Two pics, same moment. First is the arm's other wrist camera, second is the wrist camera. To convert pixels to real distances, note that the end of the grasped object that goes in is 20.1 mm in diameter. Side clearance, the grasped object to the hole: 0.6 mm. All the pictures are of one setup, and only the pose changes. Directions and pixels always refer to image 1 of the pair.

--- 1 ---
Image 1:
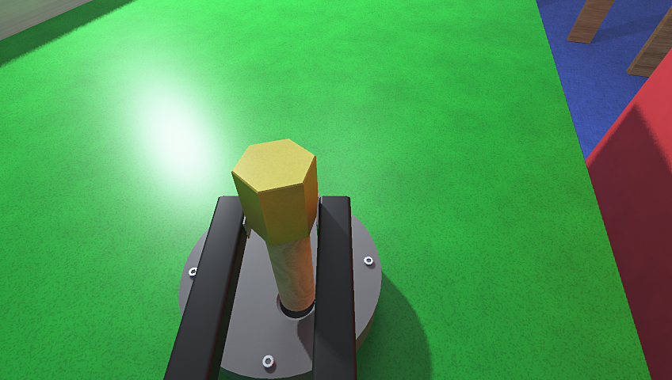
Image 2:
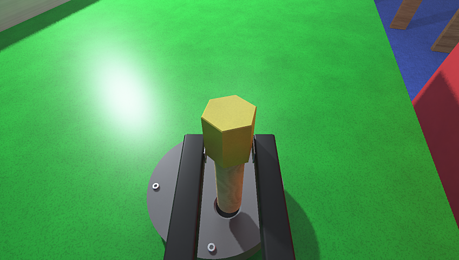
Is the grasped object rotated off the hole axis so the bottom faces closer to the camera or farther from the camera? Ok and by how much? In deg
Closer, 2°

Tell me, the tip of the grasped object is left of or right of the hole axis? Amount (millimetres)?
Right, 1.0 mm
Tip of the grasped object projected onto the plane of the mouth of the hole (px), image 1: (299, 301)
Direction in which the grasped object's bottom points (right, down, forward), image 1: [0.00, 0.70, 0.72]

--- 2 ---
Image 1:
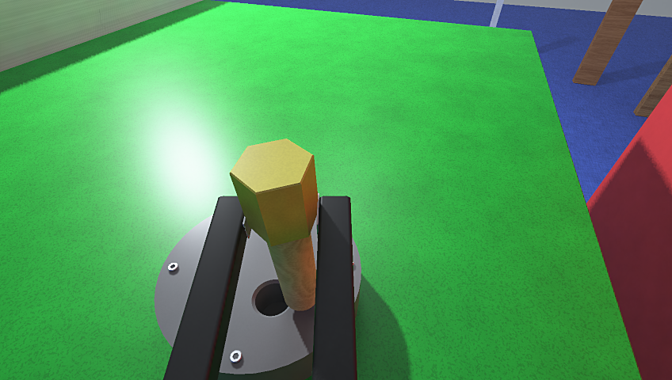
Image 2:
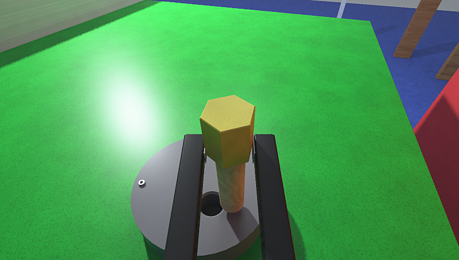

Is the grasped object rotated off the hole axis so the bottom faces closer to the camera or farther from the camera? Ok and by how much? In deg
Farther, 4°

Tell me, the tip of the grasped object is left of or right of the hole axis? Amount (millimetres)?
Right, 16.6 mm
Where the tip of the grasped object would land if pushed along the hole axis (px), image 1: (302, 299)
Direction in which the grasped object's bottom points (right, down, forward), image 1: [0.03, 0.69, 0.72]

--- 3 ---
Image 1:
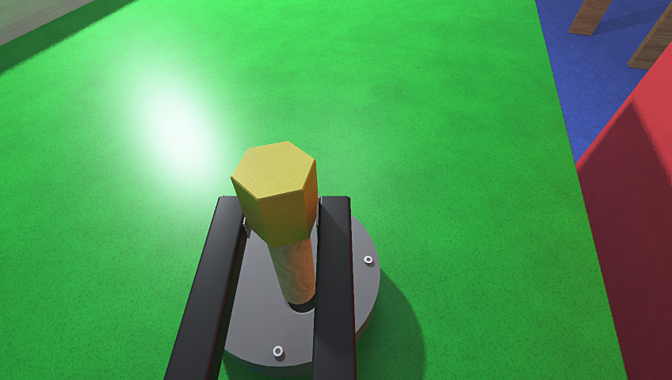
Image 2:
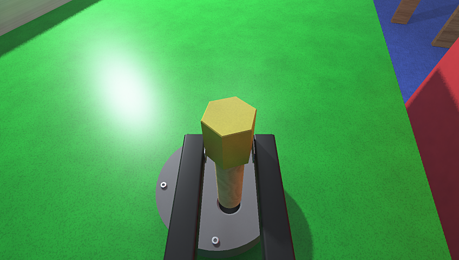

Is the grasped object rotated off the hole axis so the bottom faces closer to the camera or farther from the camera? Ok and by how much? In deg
0°

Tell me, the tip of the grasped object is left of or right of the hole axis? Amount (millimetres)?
Left, 1.5 mm
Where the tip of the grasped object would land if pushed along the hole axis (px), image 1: (302, 305)
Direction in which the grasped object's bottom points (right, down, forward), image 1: [0.00, 0.65, 0.76]

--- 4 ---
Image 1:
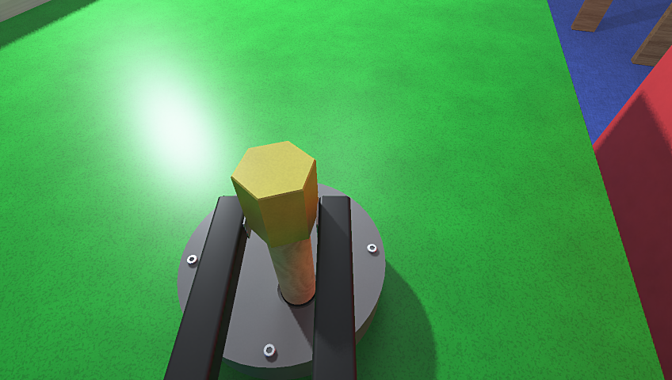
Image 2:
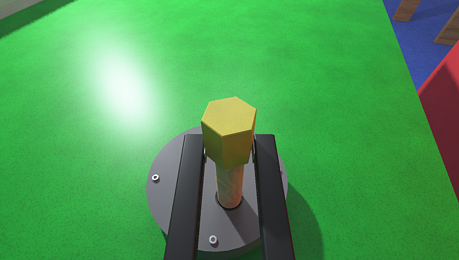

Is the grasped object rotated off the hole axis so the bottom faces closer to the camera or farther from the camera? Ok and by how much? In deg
0°

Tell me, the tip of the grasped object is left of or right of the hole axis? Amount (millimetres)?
0.0 mm
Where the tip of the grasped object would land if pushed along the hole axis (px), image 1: (298, 287)
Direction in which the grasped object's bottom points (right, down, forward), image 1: [0.00, 0.65, 0.76]

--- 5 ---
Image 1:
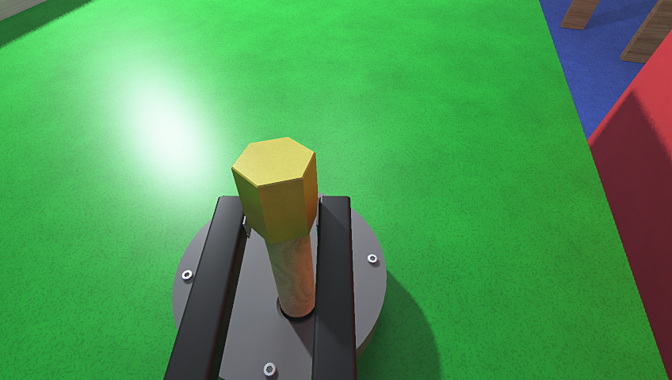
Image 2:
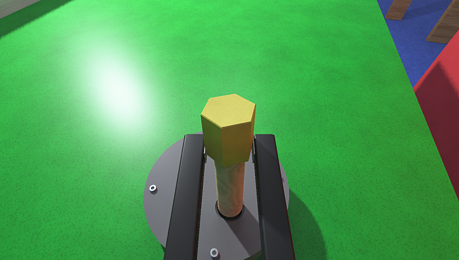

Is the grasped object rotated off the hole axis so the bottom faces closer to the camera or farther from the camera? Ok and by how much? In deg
Closer, 6°

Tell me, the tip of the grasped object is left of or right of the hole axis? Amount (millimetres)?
Right, 0.2 mm
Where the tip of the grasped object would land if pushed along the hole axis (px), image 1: (298, 301)
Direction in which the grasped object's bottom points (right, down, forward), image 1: [0.01, 0.73, 0.68]

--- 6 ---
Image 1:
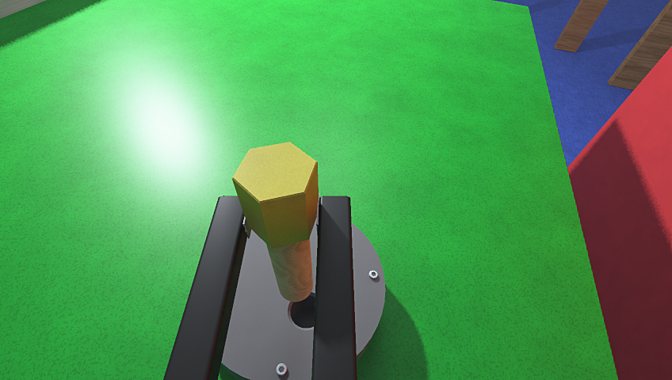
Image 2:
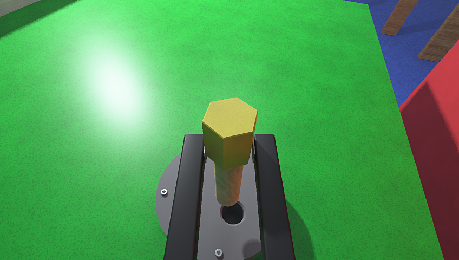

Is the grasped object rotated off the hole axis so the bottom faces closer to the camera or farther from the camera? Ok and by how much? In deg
Farther, 1°

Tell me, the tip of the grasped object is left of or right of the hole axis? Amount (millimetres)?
Left, 6.0 mm
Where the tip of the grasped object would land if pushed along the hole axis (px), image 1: (297, 302)
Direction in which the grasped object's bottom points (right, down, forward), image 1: [-0.02, 0.63, 0.77]
